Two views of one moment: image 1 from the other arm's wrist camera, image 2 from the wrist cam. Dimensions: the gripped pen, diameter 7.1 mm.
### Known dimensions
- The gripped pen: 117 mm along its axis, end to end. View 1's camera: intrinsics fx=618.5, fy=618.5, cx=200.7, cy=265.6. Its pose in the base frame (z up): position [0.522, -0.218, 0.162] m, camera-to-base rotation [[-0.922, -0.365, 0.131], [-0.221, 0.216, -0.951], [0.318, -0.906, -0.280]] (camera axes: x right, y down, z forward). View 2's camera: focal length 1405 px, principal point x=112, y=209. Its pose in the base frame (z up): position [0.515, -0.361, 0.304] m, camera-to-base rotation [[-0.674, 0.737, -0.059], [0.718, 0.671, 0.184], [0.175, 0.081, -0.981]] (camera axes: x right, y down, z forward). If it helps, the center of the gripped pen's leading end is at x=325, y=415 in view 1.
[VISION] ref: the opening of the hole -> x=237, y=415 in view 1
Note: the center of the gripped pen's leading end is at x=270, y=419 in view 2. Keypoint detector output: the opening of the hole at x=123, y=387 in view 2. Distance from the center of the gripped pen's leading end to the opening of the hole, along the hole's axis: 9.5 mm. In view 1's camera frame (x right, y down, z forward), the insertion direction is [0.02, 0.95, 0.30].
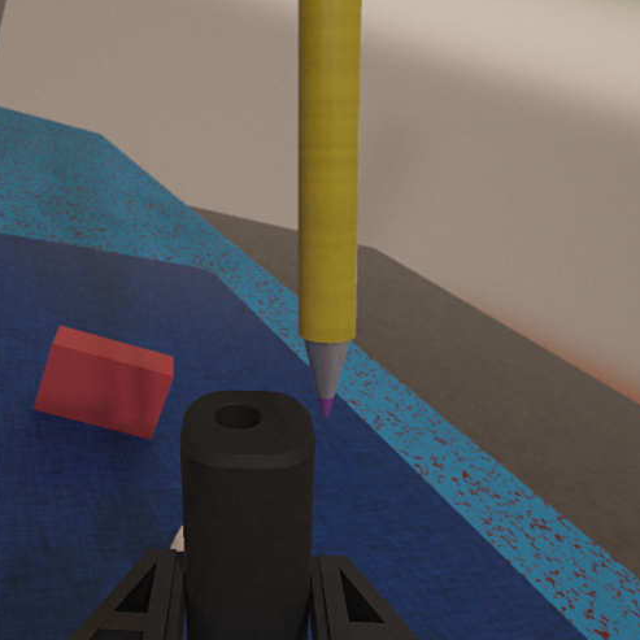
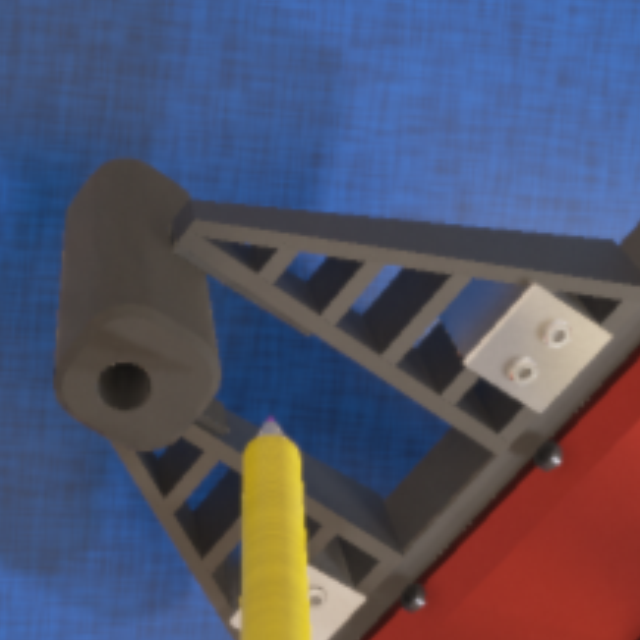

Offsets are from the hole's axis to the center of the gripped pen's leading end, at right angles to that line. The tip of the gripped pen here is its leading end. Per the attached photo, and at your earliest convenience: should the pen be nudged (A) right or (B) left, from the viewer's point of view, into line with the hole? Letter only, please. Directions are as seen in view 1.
B
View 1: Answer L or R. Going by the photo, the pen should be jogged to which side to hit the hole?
L
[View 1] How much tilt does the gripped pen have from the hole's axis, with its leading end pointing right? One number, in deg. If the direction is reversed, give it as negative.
1.3
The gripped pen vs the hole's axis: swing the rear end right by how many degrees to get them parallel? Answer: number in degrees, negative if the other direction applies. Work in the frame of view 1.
1.3
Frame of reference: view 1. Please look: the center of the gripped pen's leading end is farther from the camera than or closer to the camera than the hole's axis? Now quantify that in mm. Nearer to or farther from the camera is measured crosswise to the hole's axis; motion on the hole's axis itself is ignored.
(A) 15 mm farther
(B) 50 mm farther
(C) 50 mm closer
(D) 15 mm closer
D
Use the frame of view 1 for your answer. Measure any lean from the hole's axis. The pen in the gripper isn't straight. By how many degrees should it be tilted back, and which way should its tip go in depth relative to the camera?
6.1°, tip away from the camera
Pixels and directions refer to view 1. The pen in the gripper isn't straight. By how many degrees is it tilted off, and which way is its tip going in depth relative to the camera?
6.1°, tip toward the camera
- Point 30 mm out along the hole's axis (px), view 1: x=236, y=231
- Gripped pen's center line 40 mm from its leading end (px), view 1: x=328, y=93
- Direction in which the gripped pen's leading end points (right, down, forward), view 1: [0.03, 0.98, 0.19]
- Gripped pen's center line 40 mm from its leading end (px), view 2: x=274, y=596
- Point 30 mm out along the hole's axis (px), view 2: x=126, y=511
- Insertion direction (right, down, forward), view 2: [0.00, -0.37, 0.93]
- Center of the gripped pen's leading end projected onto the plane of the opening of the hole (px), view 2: x=263, y=383
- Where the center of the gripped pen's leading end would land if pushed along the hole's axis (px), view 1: x=322, y=478
